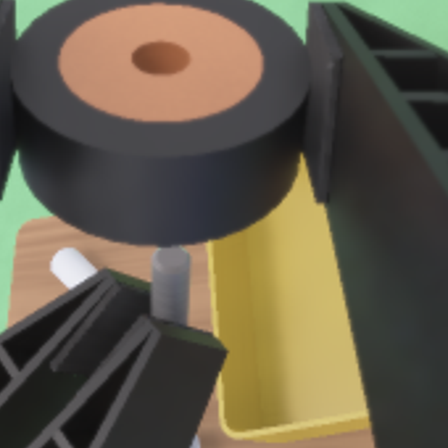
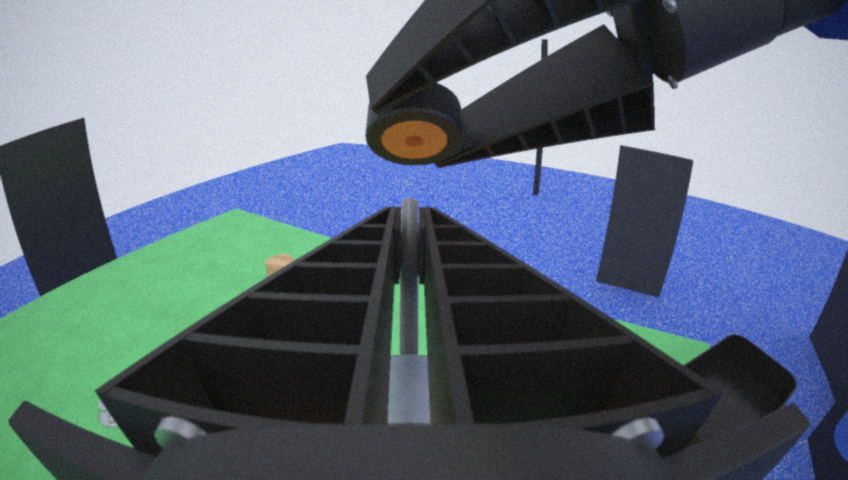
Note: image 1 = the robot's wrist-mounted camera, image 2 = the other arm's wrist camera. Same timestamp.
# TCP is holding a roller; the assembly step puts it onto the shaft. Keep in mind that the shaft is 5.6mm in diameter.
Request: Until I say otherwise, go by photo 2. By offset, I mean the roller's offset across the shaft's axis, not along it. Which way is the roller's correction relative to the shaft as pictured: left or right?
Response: Left

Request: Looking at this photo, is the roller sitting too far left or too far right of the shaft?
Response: It's sitting too far right.

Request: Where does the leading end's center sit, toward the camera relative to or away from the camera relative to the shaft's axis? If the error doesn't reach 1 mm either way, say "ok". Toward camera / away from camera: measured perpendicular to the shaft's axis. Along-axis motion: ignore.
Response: toward

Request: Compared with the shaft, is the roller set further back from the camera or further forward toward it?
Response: Further forward
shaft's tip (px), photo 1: [171, 256]
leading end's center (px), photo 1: [159, 150]
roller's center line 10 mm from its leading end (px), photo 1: [160, 83]
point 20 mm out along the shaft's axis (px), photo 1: [174, 145]
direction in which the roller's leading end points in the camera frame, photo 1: [-0.03, 0.81, 0.59]
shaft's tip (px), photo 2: [410, 200]
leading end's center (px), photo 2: [414, 141]
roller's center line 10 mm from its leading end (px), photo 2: [414, 118]
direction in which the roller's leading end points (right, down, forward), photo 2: [0.01, 0.94, -0.34]
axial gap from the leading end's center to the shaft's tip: 21.4 mm
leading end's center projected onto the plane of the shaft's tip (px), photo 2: [413, 196]
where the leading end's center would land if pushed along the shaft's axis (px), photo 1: [157, 270]
